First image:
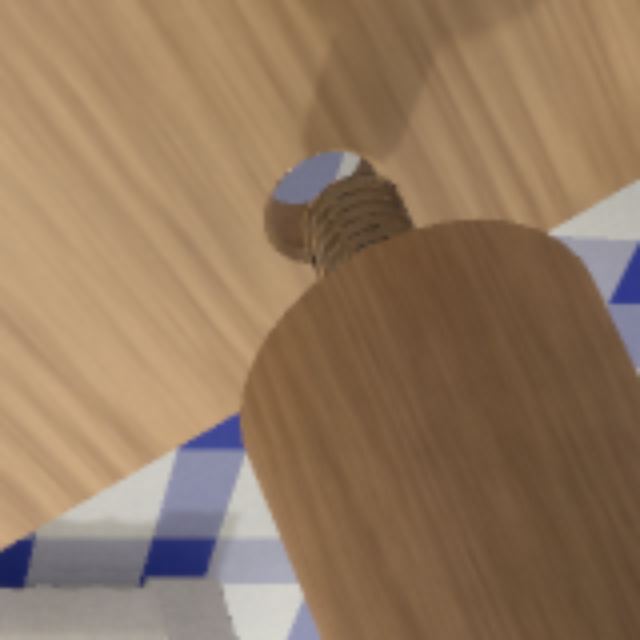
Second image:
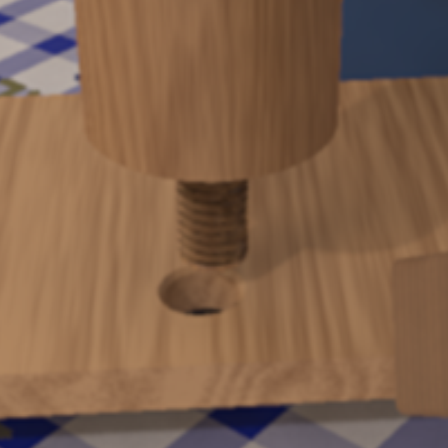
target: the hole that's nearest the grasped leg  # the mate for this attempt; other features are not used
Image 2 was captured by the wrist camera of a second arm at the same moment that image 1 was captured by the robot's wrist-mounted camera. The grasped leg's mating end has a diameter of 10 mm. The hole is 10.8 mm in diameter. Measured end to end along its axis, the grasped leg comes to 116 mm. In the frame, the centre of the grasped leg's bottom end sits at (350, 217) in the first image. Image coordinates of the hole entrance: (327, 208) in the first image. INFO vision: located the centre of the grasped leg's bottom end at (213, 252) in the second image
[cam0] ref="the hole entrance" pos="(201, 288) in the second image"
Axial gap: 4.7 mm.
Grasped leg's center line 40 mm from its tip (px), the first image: (493, 545)
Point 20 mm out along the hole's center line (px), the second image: (193, 163)
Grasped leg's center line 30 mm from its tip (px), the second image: (209, 50)
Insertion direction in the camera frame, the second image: [0.03, 0.76, 0.64]
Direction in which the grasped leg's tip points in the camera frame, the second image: [-0.01, 0.76, 0.65]
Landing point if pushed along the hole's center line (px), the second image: (215, 280)
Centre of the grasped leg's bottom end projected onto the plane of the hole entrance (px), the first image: (337, 183)

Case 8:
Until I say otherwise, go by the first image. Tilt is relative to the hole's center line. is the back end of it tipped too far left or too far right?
right

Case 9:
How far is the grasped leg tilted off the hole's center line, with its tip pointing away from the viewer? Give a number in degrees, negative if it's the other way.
0

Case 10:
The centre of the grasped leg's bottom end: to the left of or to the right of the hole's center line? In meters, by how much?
Right, 0.0016 m

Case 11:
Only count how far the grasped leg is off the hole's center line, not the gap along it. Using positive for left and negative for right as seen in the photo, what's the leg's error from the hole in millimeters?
-1.6 mm

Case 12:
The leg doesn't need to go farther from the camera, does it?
Yes, it does.

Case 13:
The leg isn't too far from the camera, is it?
No, it isn't.
